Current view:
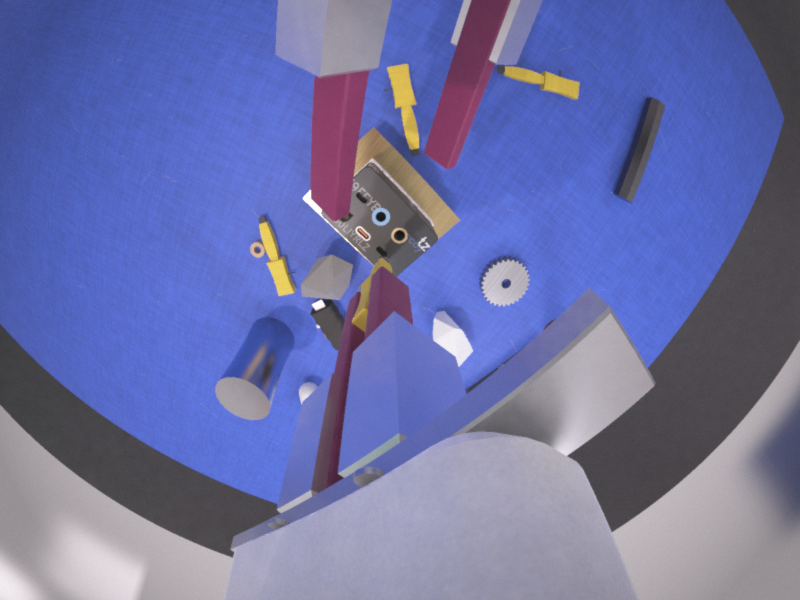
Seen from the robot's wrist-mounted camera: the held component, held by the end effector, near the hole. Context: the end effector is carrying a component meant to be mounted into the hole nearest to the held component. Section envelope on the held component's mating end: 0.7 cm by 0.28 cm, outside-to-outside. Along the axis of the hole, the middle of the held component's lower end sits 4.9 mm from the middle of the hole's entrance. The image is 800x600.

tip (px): (384, 260)
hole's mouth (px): (381, 251)
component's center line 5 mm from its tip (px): (383, 263)
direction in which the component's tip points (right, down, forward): [-0.01, -0.43, 0.90]
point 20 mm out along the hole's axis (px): (380, 264)
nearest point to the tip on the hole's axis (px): (381, 254)
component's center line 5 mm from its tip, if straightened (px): (383, 263)
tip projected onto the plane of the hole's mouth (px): (384, 257)
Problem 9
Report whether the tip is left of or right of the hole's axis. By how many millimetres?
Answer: right, 2 mm
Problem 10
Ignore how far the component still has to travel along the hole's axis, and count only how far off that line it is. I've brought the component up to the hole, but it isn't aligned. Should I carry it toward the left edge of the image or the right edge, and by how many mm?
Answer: The left edge, 2 mm
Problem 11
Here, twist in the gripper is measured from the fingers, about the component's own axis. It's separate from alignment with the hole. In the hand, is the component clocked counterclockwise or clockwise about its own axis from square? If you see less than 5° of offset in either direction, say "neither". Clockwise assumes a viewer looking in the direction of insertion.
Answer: neither
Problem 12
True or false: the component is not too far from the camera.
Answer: False
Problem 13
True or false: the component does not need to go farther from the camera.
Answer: True
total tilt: 2°
